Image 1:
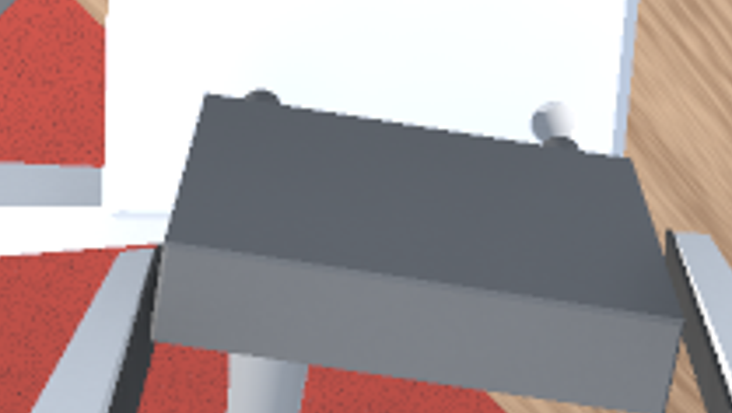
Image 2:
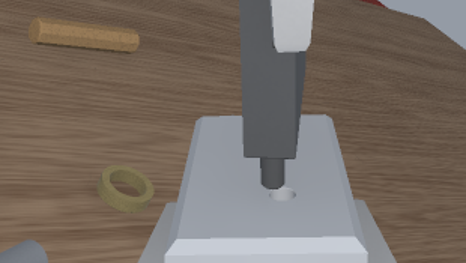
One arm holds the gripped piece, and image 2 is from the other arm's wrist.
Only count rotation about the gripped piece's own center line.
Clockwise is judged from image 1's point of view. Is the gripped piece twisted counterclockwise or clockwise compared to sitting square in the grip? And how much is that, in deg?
clockwise, 11°
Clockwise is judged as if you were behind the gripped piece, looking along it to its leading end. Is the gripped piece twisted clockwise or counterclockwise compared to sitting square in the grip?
clockwise
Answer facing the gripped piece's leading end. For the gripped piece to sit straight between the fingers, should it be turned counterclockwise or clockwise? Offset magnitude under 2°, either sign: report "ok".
clockwise
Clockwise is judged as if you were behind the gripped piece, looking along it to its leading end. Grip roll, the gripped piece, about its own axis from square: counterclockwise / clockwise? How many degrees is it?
clockwise, 11°
